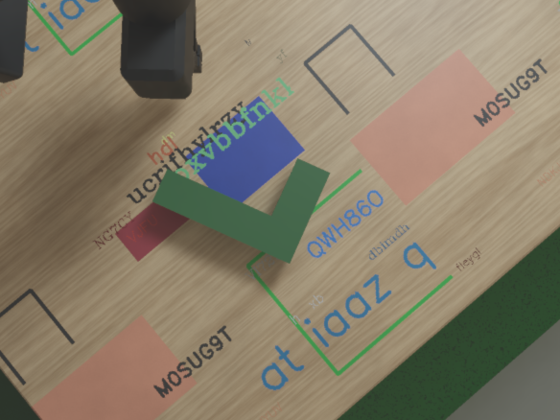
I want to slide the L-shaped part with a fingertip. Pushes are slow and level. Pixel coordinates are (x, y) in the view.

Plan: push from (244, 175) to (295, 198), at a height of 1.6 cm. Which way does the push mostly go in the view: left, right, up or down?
right

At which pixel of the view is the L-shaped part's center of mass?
(250, 210)

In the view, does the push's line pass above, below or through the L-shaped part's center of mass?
Above it

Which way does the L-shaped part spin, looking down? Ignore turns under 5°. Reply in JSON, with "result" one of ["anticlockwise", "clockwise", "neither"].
{"result": "clockwise"}
